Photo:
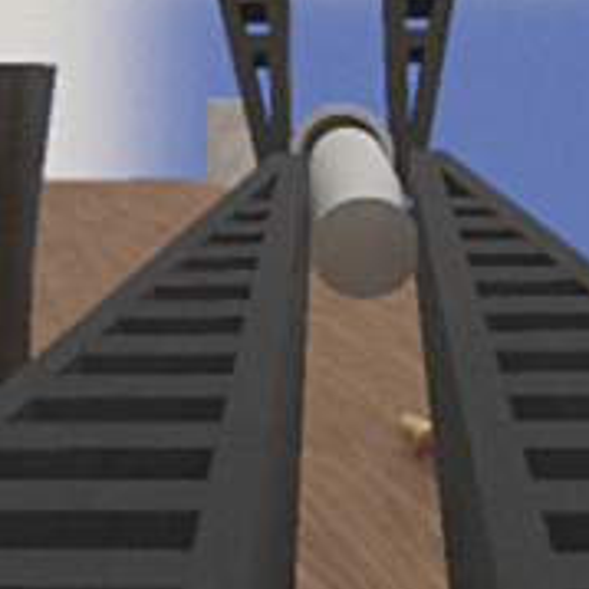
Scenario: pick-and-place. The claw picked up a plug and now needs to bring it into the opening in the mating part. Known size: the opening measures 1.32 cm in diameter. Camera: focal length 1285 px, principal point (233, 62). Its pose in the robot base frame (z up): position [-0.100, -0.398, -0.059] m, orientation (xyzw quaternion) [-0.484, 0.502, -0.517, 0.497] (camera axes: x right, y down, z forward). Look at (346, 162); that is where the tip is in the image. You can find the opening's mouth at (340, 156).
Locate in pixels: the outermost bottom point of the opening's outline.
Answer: (341, 198)
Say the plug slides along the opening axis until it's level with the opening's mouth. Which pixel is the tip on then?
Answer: (345, 166)
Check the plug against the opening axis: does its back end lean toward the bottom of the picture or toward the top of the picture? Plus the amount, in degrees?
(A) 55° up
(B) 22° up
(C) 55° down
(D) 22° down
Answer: D
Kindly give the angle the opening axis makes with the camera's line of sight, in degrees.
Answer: 2°
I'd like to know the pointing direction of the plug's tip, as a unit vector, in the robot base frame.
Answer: [0.96, -0.04, 0.29]
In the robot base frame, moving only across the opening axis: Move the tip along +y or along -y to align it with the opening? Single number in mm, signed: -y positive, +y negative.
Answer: -1
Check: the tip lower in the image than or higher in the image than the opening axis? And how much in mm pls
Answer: Lower, 2 mm
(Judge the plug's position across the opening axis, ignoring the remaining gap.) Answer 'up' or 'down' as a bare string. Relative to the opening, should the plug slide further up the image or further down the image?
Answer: up
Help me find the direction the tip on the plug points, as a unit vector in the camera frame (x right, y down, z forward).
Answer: [0.01, -0.26, 0.96]
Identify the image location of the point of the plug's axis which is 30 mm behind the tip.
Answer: (365, 248)
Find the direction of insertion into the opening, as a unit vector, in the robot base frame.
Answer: [0.99, -0.12, -0.08]
